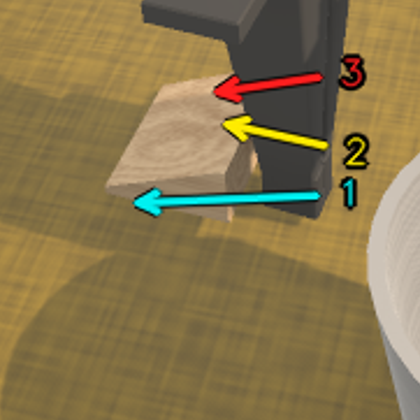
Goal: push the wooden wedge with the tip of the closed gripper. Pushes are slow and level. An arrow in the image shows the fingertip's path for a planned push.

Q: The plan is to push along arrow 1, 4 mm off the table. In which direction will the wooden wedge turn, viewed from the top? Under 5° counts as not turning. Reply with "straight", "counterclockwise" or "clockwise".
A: clockwise
